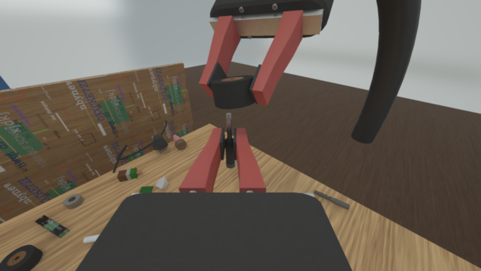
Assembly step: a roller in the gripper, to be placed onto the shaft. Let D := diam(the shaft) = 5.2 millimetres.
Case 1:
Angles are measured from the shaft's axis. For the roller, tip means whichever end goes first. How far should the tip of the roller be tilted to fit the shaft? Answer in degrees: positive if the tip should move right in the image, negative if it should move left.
-7°
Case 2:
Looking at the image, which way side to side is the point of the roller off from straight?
Right
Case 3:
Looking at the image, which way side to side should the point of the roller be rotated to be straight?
Left
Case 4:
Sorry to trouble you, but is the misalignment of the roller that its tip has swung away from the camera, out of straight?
No
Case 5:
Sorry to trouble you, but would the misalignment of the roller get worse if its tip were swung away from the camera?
No
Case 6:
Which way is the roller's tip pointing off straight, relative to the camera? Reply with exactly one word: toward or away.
toward
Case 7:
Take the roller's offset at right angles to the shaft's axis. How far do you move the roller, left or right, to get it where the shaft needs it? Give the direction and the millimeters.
6.9 mm left
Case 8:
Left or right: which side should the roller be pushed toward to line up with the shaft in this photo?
left
